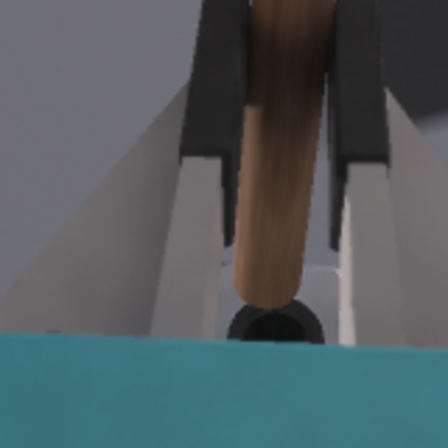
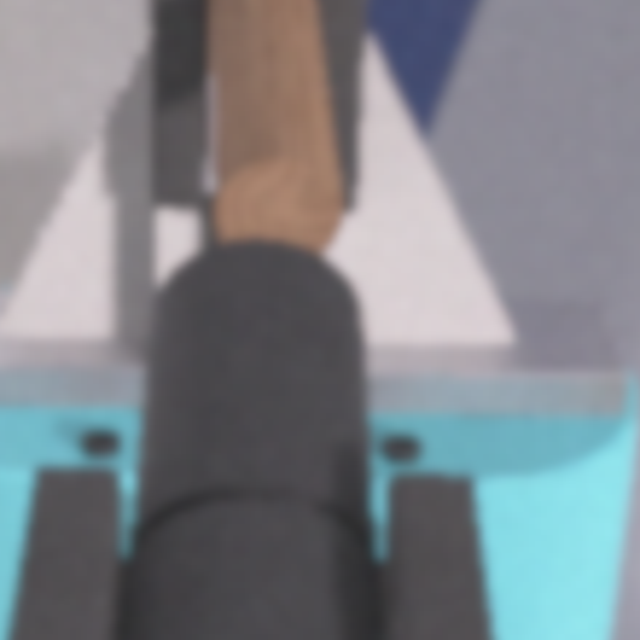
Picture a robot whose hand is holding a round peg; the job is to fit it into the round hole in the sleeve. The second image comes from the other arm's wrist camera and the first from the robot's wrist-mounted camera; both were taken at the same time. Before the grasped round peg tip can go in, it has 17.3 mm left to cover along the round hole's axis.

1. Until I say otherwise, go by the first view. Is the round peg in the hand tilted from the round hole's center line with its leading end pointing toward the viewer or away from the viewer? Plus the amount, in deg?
away, 1 degree
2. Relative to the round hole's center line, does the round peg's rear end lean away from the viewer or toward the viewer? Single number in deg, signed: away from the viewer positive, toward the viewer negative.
-1
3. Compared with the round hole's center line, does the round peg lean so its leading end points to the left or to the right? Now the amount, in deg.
left, 3 degrees
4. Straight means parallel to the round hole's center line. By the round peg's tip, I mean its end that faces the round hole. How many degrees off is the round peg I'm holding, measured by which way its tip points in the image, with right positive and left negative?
-3°
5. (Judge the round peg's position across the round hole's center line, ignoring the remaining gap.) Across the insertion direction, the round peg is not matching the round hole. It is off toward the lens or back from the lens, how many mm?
Toward the lens, 1.1 mm.
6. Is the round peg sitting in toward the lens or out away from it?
in
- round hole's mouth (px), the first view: (275, 338)
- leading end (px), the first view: (266, 277)
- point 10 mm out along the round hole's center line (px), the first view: (277, 300)
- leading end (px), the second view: (279, 215)
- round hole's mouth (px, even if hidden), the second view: (257, 325)
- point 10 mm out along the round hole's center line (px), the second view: (258, 252)
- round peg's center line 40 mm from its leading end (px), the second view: (262, 8)
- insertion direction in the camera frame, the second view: [-0.01, 0.58, -0.81]
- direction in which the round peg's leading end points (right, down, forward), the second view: [0.03, 0.57, -0.82]
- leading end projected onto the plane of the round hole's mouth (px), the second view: (279, 337)
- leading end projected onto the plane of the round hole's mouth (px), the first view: (265, 344)
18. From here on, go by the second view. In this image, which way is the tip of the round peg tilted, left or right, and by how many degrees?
Right, 3 degrees
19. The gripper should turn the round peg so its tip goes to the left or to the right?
So the tip goes to the left.
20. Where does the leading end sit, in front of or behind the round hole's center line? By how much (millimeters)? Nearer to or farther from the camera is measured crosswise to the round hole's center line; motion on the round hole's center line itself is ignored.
behind, 1.2 mm
